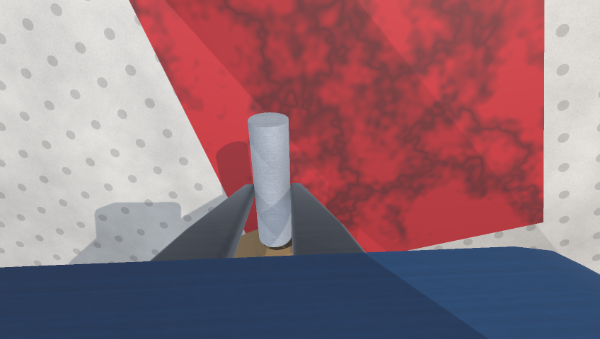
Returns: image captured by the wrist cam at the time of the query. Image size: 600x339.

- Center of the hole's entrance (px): (279, 238)
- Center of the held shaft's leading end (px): (275, 235)
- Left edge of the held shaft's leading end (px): (259, 237)
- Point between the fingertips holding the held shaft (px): (273, 188)
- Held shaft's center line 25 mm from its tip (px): (273, 200)
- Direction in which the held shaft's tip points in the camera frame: [0.01, 0.86, 0.51]
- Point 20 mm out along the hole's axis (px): (275, 209)
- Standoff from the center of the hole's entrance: 2.7 mm
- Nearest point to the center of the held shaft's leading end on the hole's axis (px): (279, 234)
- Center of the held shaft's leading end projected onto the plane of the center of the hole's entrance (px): (275, 239)
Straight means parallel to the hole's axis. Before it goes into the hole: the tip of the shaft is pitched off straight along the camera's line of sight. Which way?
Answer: Away from the lens
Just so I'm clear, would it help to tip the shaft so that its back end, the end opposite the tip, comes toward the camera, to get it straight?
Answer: No
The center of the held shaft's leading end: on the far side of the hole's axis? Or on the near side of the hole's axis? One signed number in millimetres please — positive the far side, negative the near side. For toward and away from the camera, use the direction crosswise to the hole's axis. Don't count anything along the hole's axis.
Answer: -0.2
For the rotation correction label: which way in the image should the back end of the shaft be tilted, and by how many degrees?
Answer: Left, 3.2°
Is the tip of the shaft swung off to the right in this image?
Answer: No.
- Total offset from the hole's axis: 2.2 mm
